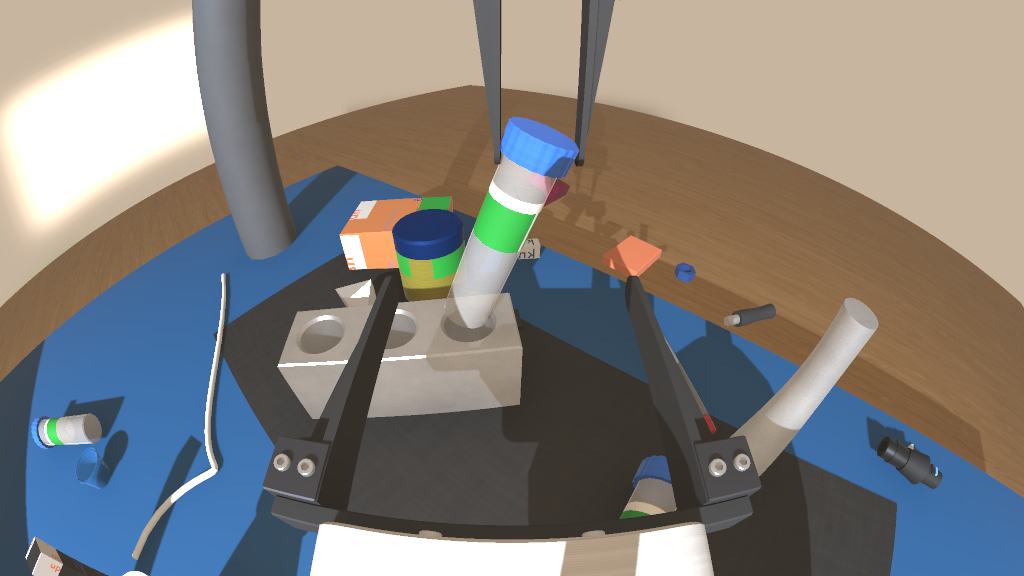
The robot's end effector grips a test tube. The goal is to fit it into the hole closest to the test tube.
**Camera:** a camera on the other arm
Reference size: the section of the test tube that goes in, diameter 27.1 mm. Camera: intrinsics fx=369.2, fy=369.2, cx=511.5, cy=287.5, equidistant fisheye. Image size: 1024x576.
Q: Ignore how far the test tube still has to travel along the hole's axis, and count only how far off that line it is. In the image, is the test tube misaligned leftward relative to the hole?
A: Yes
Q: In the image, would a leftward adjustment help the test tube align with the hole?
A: No
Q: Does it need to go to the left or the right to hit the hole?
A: right
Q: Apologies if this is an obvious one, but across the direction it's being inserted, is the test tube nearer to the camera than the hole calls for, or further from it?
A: further
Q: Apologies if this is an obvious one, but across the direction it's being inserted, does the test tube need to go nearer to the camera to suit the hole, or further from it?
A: nearer
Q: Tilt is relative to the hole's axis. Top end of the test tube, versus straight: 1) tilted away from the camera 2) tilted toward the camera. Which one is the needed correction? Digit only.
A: 1
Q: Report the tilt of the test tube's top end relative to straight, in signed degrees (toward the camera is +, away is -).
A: +4°
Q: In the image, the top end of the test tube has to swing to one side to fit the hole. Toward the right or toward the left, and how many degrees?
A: Toward the left, 21°
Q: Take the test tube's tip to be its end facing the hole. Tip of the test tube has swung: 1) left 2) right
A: 1
